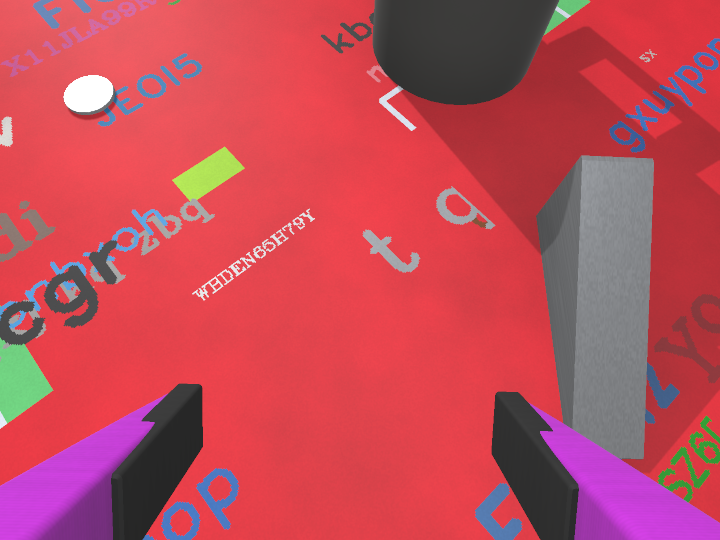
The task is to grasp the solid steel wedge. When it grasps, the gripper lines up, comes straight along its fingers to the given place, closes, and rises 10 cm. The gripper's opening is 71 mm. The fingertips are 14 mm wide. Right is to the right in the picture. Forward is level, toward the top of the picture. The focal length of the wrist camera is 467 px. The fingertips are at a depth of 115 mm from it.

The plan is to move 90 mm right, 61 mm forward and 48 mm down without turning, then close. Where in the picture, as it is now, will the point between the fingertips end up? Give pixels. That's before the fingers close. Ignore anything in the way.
(577, 271)

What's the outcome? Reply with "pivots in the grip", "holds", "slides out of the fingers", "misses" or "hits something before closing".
holds
